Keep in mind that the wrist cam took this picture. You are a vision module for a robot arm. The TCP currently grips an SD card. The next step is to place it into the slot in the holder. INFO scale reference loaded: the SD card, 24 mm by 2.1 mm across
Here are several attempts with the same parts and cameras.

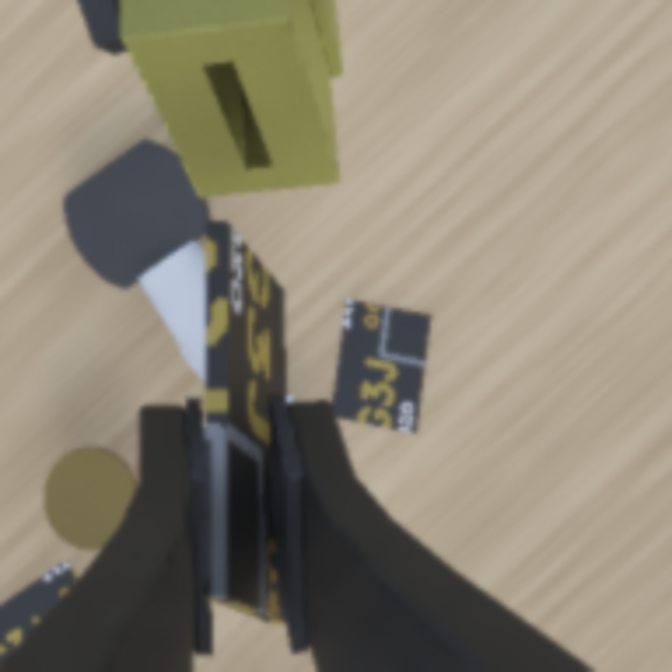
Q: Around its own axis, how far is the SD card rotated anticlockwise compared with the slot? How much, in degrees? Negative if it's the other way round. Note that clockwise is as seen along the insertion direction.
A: 4
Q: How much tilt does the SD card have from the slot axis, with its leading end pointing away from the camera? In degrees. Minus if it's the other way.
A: -5
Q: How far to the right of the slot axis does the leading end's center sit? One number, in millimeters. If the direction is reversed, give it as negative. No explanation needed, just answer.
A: 0.0
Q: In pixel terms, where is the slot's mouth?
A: [240, 118]

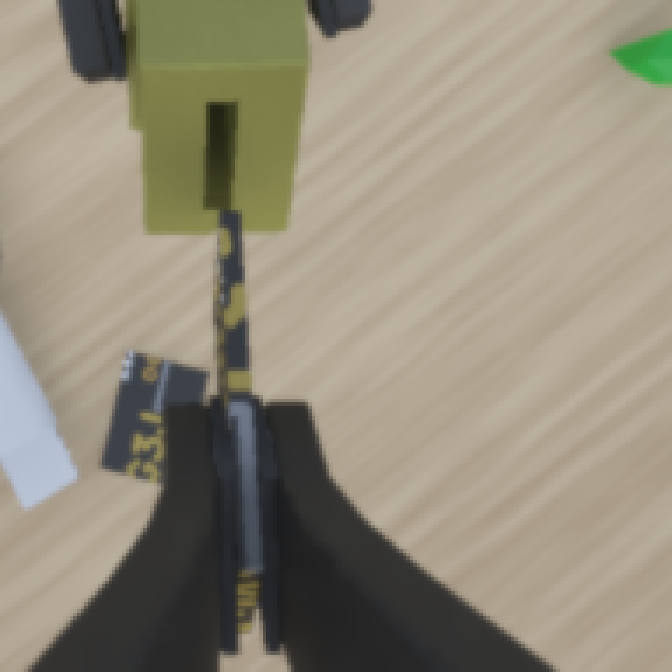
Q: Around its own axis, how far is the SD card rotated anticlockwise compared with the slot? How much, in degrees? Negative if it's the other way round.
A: 0
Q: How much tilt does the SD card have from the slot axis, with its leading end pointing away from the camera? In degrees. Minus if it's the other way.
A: 0
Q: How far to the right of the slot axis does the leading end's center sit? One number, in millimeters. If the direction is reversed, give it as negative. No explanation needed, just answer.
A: 0.0
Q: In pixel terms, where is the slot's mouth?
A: [220, 158]

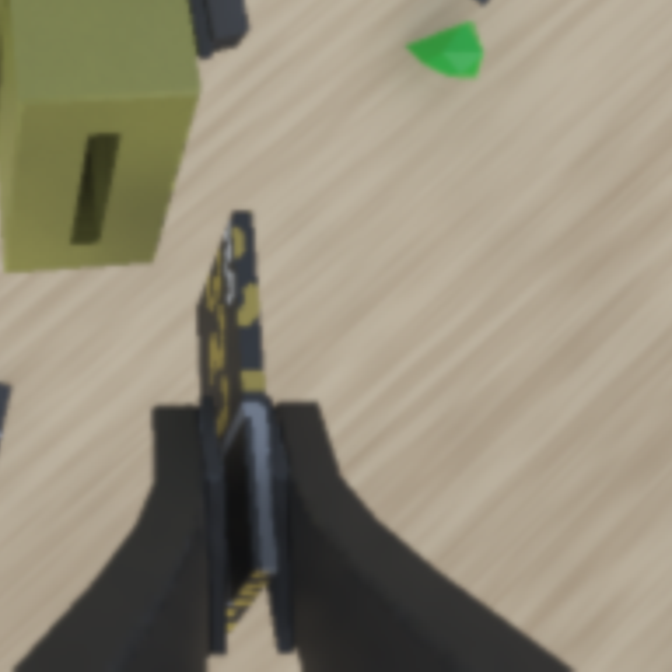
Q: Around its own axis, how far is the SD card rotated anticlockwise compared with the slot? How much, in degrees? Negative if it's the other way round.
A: -1
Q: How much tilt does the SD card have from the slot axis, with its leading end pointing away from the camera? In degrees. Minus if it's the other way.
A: 1
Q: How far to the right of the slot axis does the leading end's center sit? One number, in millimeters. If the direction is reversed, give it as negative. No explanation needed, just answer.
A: 12.0
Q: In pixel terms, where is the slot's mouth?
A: [94, 192]

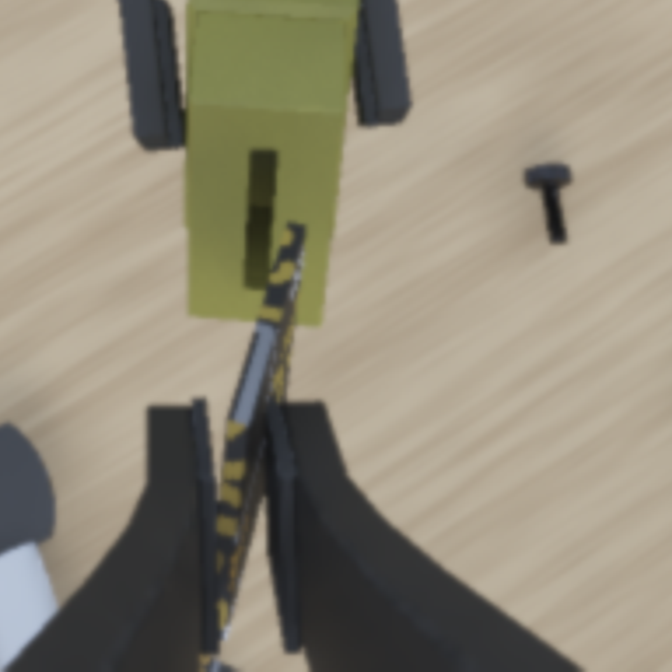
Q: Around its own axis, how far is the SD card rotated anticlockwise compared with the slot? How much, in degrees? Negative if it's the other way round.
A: -1
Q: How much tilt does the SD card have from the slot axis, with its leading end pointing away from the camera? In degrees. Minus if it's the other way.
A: 19
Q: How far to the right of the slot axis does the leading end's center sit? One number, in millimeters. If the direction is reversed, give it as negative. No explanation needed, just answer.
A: 3.4
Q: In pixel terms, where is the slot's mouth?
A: [259, 222]

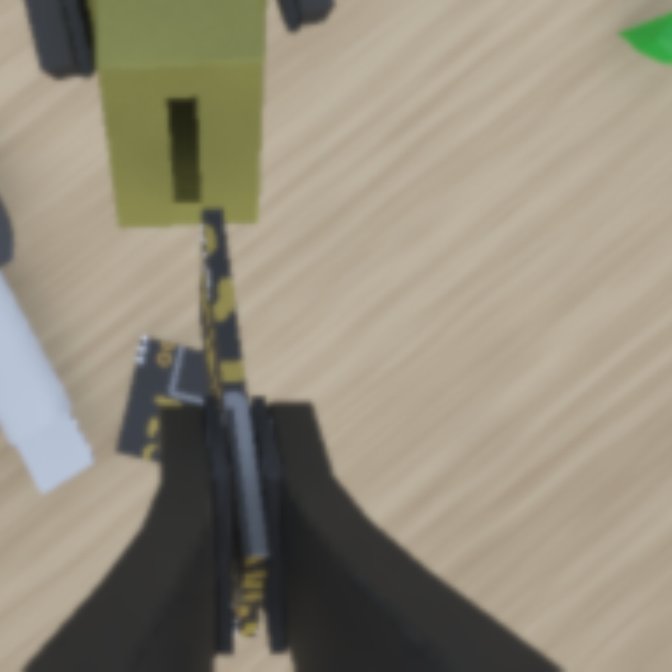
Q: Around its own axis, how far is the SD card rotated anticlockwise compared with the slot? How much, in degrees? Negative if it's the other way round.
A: -2
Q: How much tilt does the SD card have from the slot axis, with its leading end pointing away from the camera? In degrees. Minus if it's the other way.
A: 4
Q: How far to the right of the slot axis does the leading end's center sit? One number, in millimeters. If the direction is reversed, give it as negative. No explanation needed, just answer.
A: 2.2
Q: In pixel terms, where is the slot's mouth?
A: [184, 153]

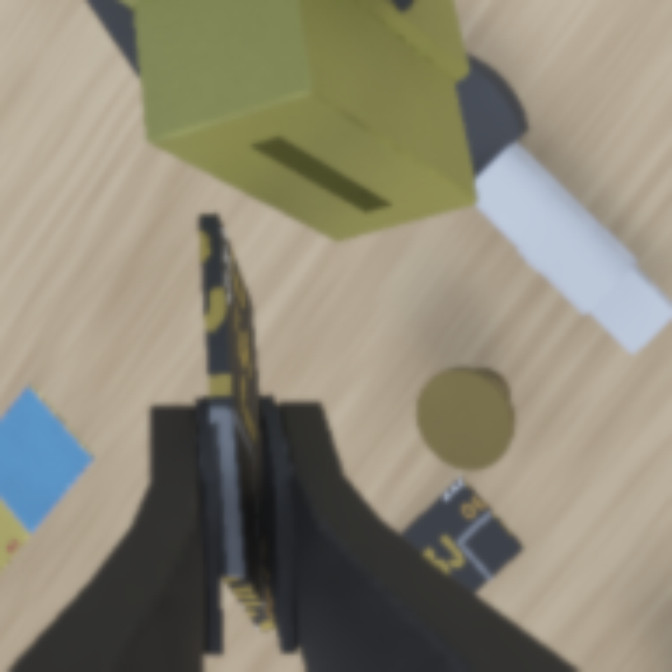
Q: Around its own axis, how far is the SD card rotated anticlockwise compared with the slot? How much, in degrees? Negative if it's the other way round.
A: -21
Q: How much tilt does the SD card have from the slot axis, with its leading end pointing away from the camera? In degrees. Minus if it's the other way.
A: 5
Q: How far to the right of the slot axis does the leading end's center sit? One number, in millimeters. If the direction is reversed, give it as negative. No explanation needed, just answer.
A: -10.8
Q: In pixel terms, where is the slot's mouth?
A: [325, 177]

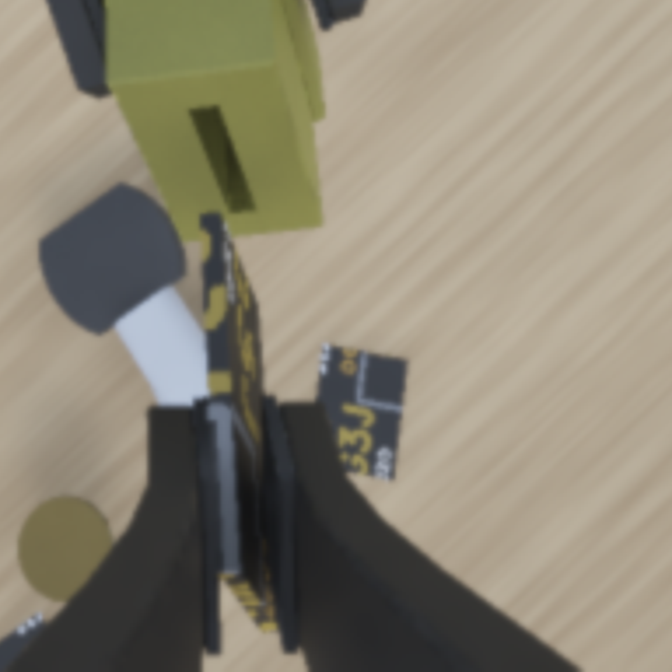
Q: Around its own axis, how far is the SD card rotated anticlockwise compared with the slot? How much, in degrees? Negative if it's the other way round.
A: 0
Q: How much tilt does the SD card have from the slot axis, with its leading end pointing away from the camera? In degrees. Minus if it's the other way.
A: 0
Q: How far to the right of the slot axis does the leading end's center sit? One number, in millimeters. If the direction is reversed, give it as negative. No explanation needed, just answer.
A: 0.0
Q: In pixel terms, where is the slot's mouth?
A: [224, 162]

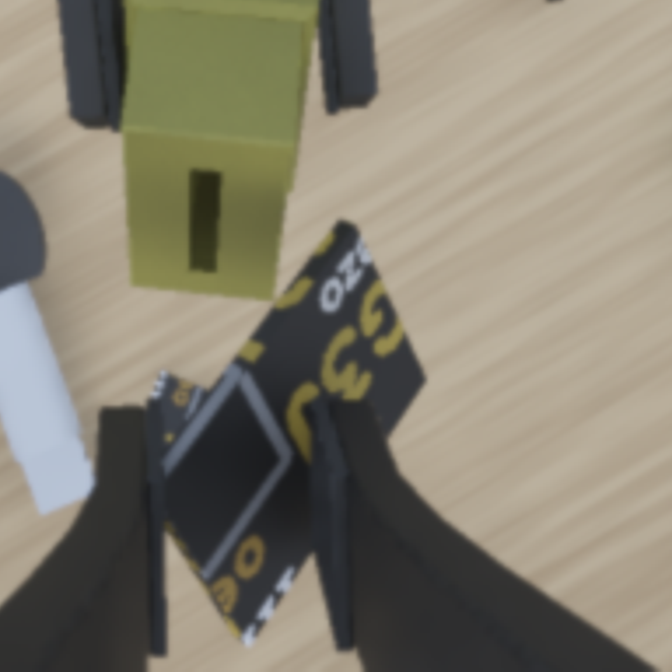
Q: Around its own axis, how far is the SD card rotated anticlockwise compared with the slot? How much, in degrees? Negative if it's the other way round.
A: 28
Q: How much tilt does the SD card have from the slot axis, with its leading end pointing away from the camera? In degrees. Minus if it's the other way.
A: 3
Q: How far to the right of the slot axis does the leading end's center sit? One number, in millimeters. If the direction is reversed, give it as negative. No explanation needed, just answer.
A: 19.0
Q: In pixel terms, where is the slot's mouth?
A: [204, 223]
